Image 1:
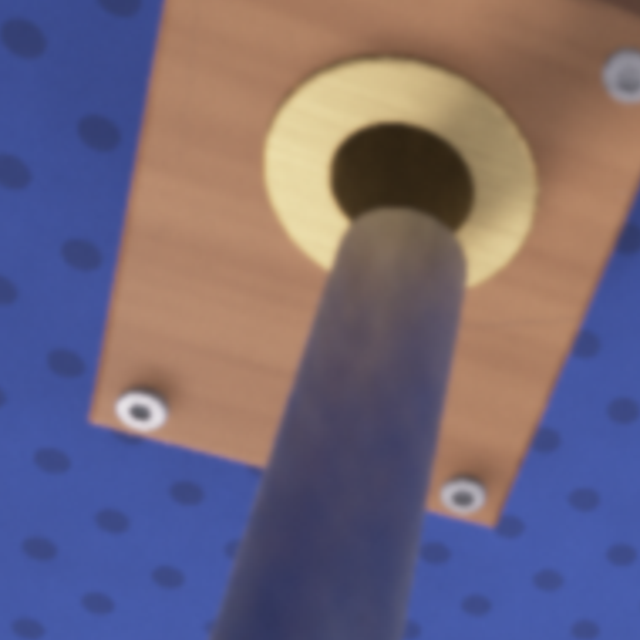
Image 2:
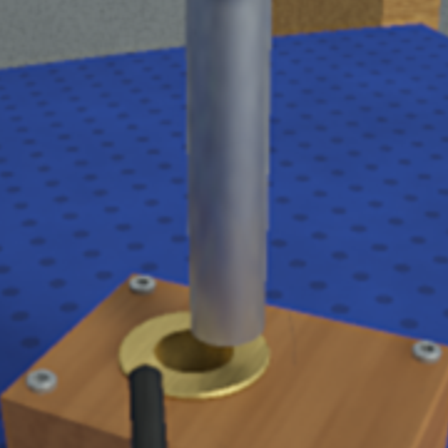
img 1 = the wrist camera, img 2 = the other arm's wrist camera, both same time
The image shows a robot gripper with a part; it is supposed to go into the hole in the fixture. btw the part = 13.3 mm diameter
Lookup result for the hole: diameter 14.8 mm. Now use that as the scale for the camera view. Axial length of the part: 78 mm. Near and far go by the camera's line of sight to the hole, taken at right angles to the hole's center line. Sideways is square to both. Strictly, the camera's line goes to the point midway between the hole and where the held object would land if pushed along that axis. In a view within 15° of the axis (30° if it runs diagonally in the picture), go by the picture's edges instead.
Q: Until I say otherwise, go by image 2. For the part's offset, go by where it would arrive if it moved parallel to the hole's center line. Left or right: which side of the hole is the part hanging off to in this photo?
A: right
